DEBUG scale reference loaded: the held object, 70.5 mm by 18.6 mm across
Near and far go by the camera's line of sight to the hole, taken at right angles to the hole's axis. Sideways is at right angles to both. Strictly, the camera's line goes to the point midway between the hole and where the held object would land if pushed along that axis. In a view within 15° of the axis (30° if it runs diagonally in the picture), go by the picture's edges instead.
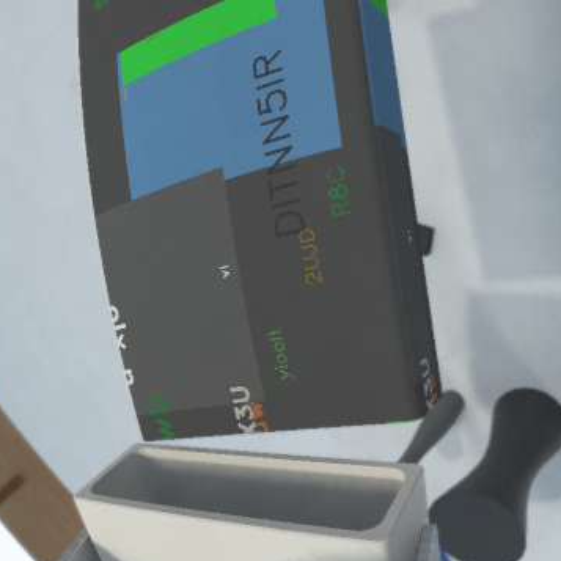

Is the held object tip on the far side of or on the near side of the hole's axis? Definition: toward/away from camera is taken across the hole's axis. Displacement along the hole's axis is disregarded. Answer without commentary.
far side
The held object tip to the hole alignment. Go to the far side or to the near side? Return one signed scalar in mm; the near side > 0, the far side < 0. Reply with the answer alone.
7.5
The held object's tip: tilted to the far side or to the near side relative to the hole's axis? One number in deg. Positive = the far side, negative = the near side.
-11
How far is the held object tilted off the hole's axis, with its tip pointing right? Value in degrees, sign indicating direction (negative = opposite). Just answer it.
1
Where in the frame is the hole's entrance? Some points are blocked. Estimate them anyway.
(230, 482)
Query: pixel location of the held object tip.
(279, 419)
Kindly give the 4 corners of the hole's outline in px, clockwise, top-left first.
(83, 492), (137, 447), (410, 469), (376, 533)
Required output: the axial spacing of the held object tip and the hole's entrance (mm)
8.0 mm
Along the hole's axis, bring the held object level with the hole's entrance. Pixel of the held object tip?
(286, 451)
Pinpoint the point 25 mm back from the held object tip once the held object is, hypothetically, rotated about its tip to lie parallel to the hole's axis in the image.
(259, 307)
